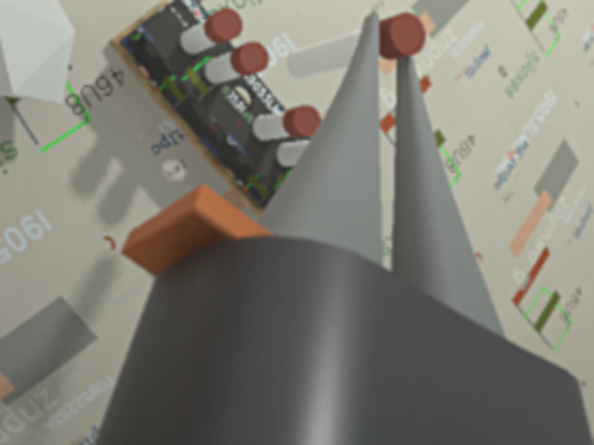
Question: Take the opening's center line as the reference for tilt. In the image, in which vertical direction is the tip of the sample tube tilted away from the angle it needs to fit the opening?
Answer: Up

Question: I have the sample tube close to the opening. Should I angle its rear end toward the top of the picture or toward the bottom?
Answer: Top

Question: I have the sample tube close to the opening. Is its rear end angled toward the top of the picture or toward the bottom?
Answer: Bottom

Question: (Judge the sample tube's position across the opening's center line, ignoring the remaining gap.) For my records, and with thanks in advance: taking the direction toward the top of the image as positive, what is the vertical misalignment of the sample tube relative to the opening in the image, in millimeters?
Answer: +8.4 mm

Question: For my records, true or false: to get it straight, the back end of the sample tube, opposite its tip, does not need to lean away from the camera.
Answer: False
